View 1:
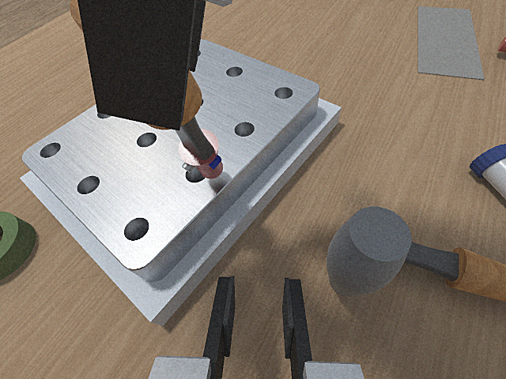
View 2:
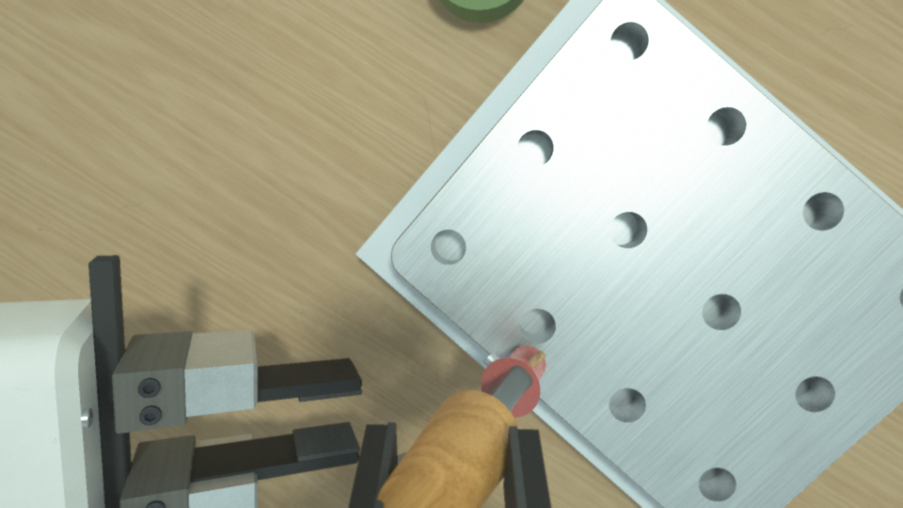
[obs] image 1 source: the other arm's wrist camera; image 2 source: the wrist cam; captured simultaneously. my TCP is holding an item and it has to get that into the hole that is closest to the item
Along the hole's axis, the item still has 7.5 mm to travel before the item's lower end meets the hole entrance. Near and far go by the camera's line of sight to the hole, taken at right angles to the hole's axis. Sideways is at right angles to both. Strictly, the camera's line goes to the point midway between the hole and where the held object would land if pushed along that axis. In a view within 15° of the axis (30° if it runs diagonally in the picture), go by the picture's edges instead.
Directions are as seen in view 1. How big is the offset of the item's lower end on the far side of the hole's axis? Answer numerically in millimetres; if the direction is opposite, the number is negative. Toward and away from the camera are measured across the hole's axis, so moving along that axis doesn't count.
-6.7
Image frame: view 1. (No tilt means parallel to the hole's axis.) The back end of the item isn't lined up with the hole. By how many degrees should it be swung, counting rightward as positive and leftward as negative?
+6°
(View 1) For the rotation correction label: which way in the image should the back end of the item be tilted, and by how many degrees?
Right, 6°
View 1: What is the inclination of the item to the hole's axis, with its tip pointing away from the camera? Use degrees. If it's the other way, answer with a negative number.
14
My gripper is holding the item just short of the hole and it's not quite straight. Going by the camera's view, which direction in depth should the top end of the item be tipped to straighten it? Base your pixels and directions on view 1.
Away from the camera
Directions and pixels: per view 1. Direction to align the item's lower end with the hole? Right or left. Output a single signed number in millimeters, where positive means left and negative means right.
8.3
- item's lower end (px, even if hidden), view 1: (211, 168)
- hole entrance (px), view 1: (196, 173)
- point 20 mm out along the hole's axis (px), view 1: (185, 148)
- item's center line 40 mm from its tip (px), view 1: (185, 126)
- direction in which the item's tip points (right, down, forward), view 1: [0.07, 0.32, 0.95]
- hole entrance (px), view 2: (537, 326)
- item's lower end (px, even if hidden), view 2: (528, 362)
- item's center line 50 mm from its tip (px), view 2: (482, 425)
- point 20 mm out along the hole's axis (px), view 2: (542, 343)
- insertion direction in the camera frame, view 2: [0.10, -0.11, 0.99]
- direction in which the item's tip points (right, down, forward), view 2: [0.36, -0.09, 0.93]
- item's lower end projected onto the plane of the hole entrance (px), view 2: (527, 355)
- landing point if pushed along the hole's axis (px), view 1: (215, 177)
